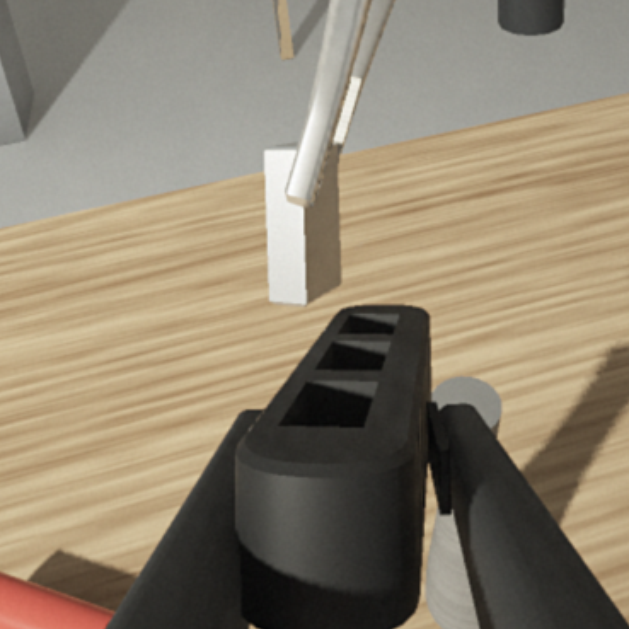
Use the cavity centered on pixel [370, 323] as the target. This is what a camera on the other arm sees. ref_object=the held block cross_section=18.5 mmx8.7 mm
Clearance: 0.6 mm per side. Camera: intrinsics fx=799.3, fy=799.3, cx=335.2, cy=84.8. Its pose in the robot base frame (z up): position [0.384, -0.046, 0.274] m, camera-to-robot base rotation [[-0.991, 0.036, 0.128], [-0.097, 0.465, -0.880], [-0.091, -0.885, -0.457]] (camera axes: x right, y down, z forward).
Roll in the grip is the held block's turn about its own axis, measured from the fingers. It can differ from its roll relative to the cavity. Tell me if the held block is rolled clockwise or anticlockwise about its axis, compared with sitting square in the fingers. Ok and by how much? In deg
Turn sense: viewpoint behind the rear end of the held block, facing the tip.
17 deg clockwise
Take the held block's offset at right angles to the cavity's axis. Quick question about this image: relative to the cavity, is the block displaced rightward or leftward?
It's displaced leftward.
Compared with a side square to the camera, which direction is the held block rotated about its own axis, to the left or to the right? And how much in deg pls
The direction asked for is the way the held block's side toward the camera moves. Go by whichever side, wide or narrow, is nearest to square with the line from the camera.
27 deg left
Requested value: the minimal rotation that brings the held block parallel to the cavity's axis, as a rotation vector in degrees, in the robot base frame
[6, 0, 0]
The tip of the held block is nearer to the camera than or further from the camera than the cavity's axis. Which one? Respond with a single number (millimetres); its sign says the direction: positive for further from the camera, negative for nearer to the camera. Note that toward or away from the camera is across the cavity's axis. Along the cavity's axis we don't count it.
27.2
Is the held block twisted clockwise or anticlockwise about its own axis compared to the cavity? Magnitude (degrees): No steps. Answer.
17 deg clockwise
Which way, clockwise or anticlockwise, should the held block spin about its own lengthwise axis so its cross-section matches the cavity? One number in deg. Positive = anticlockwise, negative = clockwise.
17
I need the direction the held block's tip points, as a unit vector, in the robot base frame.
[0.00, 0.47, -0.89]
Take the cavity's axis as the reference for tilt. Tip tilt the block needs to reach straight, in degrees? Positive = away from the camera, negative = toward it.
-6°
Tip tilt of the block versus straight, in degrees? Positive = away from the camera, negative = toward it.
+6°
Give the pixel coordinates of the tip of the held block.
[307, 296]
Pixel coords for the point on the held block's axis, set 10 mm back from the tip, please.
[305, 251]
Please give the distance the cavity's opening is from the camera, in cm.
15.7 cm
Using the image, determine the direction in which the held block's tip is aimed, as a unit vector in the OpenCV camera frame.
[0.03, 1.00, 0.00]
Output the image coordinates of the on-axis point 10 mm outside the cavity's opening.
[369, 269]
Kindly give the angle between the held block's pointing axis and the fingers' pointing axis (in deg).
18
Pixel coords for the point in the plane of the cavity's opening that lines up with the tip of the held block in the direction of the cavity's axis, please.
[307, 301]
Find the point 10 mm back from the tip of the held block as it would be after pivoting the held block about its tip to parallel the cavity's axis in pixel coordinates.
[306, 250]
